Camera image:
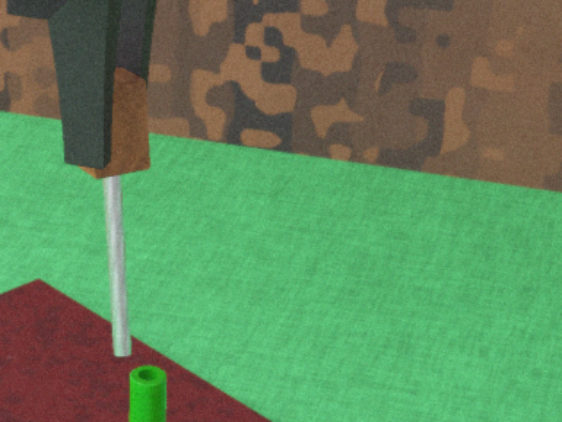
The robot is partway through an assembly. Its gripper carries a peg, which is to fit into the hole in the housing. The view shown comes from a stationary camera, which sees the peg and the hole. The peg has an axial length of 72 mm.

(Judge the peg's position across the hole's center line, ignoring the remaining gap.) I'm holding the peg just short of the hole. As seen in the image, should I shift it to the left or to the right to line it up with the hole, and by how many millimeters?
To the right, 6 mm
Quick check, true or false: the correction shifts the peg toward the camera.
True
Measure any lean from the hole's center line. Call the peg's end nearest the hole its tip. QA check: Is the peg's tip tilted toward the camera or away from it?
The tip is tilted 8° toward the camera.
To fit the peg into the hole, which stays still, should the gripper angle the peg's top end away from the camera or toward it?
Angle the top end 8 degrees toward the camera.
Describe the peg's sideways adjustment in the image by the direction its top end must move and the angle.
Right, 4°
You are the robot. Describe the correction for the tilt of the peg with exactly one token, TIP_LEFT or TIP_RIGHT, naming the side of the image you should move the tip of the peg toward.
TIP_LEFT
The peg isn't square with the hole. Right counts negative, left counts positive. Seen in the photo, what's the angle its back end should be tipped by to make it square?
-4°
